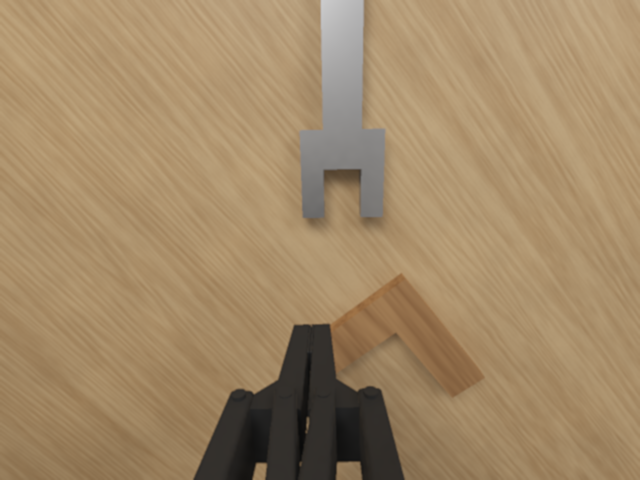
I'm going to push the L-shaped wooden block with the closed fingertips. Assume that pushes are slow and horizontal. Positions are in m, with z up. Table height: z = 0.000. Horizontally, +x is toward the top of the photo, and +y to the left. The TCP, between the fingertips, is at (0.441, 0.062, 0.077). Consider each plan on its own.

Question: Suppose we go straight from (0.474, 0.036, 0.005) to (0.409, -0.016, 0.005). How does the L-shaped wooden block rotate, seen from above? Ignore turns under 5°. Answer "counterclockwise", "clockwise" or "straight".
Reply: clockwise

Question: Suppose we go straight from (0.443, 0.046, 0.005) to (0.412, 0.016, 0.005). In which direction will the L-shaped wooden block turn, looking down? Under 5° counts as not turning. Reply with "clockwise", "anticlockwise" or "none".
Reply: none
